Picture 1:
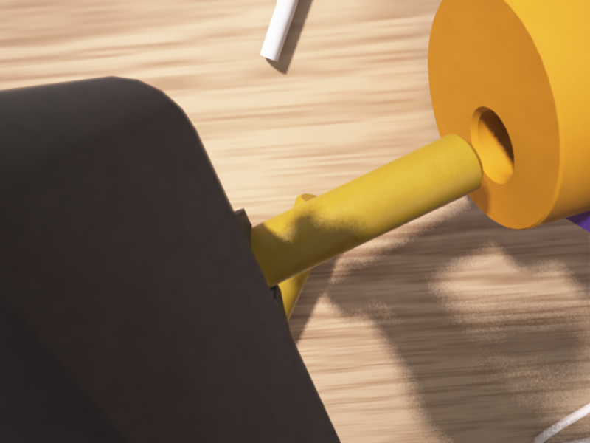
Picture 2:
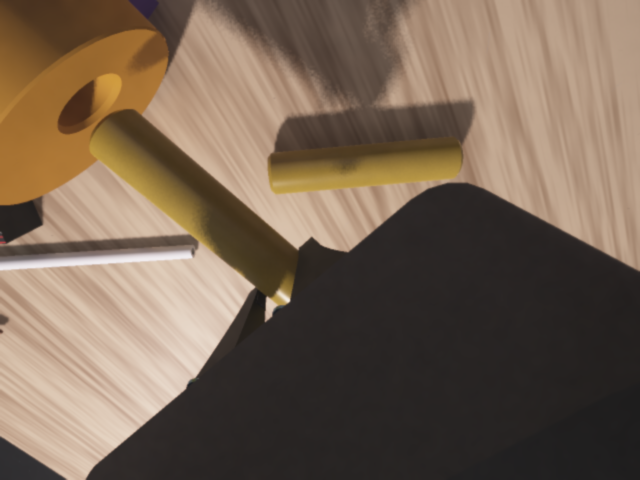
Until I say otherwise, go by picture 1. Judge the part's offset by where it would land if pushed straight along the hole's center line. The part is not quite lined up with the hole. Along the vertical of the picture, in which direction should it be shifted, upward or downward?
Upward
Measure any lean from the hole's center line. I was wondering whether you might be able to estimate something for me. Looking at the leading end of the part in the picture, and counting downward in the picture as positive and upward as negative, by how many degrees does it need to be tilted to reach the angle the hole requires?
+7°
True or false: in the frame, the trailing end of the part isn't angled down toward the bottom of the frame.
False
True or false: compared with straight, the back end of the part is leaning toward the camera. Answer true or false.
true
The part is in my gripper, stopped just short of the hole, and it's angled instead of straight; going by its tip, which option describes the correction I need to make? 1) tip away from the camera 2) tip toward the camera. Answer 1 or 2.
2
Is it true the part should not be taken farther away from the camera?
No
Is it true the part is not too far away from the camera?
Yes
